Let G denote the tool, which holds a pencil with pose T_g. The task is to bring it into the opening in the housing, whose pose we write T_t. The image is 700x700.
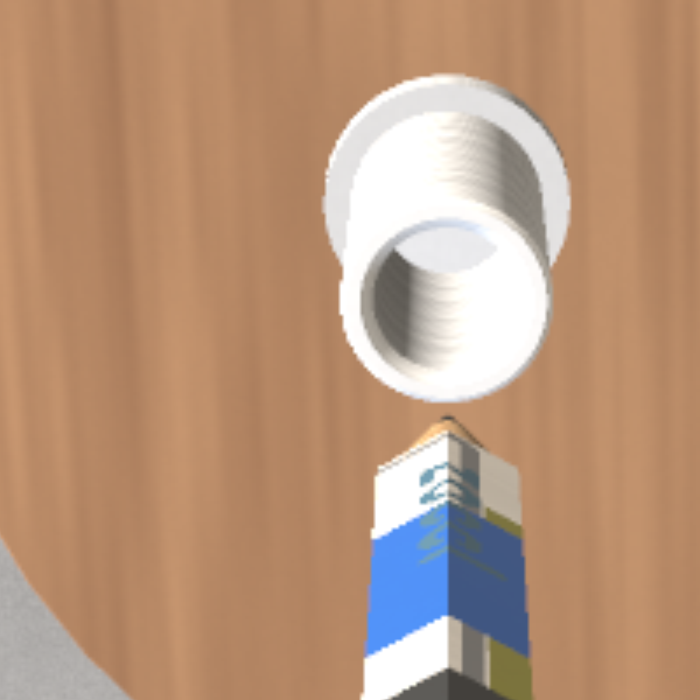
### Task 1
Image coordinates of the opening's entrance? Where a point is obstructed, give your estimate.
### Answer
(447, 303)

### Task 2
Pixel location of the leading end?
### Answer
(448, 422)

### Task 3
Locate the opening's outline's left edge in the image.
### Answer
(372, 303)

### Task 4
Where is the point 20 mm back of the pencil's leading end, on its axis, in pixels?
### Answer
(448, 538)

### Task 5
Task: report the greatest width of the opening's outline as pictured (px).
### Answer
149

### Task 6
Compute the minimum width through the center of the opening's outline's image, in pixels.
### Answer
143

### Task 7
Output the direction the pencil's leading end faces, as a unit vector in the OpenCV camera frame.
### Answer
[0.00, -0.32, 0.95]

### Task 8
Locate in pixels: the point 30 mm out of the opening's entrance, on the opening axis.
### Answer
(446, 449)

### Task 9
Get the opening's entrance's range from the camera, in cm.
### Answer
21.2 cm

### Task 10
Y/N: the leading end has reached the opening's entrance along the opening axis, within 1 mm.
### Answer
no

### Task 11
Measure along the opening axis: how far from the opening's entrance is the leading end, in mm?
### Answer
21.0 mm

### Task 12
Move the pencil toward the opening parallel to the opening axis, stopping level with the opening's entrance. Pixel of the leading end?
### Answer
(448, 322)

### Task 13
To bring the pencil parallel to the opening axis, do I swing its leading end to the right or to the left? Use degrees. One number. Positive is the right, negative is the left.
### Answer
0

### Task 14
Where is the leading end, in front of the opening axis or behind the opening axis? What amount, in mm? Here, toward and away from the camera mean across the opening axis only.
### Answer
1.3 mm behind

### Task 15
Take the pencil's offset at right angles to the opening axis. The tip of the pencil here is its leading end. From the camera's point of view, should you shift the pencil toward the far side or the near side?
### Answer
The near side
